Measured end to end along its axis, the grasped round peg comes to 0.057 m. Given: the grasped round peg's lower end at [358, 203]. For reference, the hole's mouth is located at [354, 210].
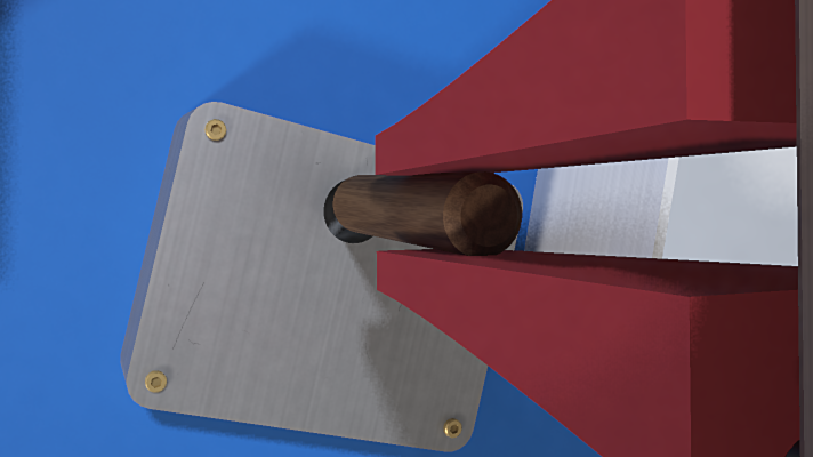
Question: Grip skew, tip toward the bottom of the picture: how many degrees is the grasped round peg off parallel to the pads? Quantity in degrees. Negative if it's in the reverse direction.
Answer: -2.5
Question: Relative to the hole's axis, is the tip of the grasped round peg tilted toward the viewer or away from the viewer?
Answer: Away
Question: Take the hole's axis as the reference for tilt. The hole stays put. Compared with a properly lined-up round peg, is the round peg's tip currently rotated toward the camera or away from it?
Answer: The tip is rotated 3.3° away from the camera.
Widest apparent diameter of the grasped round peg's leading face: 40 px
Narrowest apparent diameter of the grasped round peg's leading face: 38 px
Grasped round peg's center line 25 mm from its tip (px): [402, 207]
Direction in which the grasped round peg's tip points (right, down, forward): [-0.26, -0.05, 0.96]
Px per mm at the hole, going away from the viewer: 4.5
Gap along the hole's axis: 2.6 mm
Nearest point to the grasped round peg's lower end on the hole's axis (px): [359, 211]
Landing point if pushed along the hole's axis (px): [353, 203]
